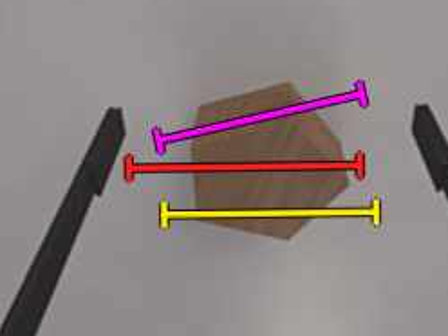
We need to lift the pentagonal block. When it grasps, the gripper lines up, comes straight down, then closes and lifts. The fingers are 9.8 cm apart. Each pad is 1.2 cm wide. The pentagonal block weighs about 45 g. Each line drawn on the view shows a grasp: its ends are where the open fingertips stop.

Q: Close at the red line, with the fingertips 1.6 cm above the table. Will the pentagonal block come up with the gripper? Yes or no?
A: Yes
